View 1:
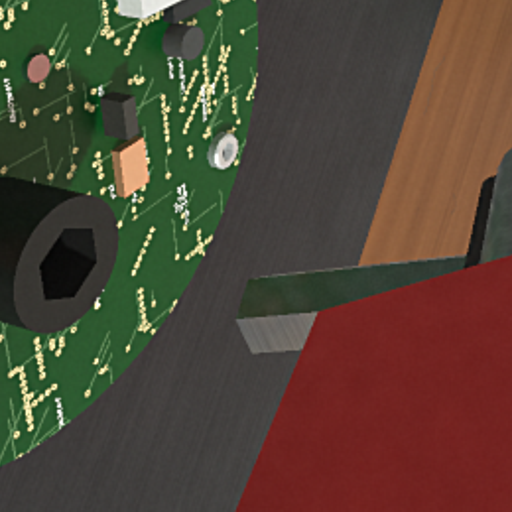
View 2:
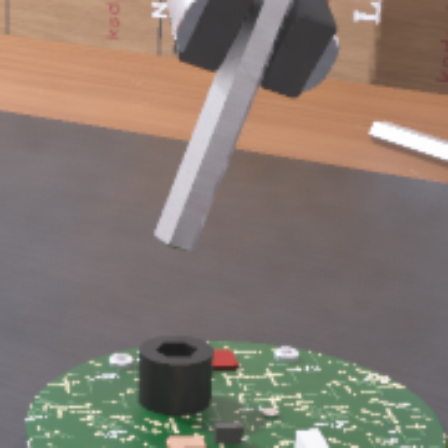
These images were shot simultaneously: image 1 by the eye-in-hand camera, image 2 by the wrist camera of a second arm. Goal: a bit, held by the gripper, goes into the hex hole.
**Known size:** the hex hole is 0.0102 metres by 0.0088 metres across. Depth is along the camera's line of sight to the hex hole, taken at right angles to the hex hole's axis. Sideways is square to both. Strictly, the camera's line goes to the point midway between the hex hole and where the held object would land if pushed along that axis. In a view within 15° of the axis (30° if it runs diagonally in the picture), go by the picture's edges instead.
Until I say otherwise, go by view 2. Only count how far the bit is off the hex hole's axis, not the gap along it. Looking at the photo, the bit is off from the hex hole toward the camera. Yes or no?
Yes

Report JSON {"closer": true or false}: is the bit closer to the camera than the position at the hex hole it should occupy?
{"closer": true}

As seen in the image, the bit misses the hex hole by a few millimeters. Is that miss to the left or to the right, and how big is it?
To the left, 1.8 mm

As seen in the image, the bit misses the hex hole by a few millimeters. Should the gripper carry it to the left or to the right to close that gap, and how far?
To the right, 1.8 mm

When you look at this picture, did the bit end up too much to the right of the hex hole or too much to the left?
left

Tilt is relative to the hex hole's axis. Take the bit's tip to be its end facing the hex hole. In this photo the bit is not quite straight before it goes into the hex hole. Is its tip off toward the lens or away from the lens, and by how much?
Toward the lens, 3°

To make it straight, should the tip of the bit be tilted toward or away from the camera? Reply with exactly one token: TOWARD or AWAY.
AWAY

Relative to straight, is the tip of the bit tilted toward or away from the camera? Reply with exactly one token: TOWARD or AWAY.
TOWARD

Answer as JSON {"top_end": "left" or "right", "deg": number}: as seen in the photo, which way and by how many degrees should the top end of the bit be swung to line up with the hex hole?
{"top_end": "left", "deg": 19}
